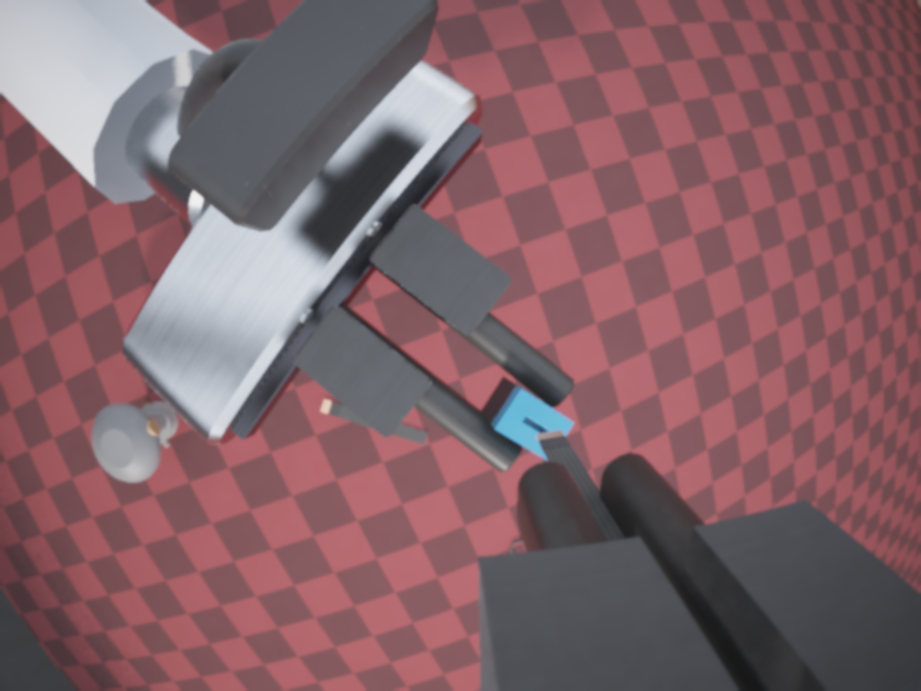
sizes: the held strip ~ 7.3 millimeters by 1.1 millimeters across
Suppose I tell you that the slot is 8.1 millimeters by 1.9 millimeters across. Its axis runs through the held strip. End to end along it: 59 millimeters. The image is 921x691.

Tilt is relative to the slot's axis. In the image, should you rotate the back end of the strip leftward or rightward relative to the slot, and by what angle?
Rightward, 4°
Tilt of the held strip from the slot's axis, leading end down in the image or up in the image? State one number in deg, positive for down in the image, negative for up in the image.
-7
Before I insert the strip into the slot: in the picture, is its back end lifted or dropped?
Dropped
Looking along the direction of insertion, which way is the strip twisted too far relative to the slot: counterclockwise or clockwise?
counterclockwise
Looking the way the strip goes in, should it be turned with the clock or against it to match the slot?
With it
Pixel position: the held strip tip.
(548, 433)
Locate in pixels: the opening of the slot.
(535, 426)
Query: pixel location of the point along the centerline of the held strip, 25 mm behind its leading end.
(572, 475)
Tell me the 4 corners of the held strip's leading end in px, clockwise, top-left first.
(535, 434), (560, 429), (561, 433), (535, 437)
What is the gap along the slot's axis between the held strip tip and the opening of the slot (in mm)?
6.6
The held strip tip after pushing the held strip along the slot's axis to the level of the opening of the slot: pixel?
(541, 427)
